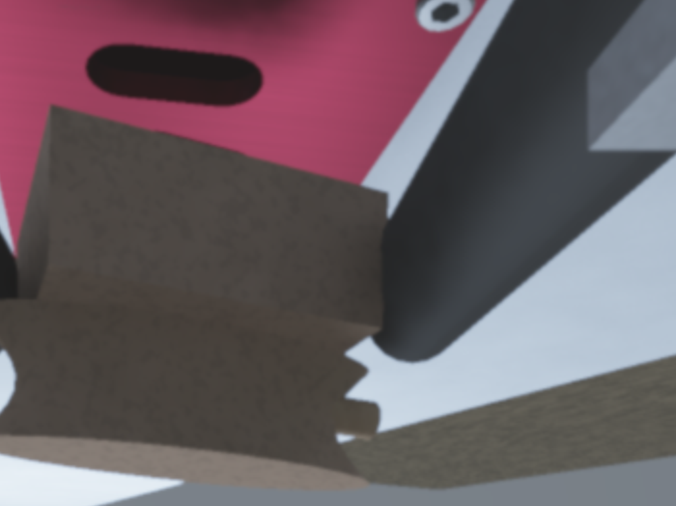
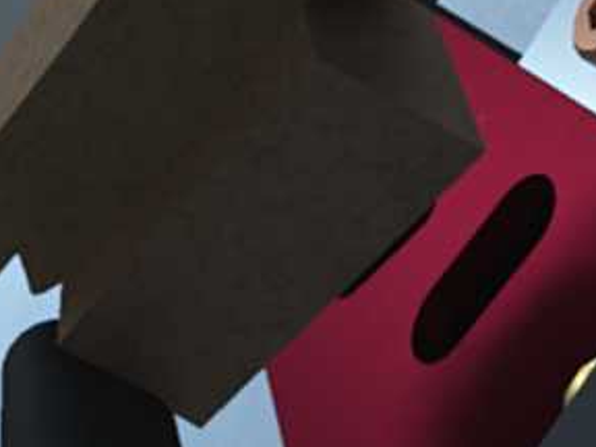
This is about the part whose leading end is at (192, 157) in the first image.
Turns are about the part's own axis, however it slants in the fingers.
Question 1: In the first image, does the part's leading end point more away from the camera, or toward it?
away
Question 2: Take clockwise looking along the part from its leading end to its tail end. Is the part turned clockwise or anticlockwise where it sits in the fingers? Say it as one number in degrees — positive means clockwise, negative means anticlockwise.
-19
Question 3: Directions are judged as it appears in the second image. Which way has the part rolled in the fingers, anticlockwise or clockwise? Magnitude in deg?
19 degrees clockwise
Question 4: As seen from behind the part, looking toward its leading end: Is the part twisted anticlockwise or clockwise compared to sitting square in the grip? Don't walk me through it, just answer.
clockwise
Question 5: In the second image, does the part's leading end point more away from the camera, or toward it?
away
